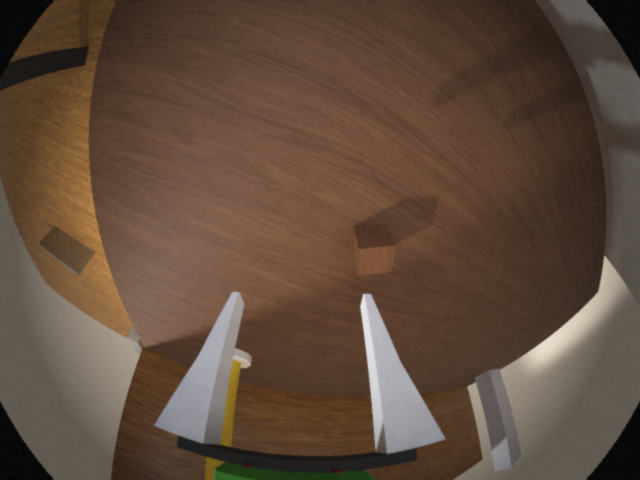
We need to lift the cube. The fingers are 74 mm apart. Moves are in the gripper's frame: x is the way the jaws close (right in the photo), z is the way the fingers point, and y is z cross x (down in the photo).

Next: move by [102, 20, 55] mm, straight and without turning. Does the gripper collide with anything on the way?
No.

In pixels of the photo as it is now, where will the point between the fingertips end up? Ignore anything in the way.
[420, 259]

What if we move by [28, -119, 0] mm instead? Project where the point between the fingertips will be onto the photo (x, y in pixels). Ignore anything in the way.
[373, 65]

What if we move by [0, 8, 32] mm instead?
[303, 270]
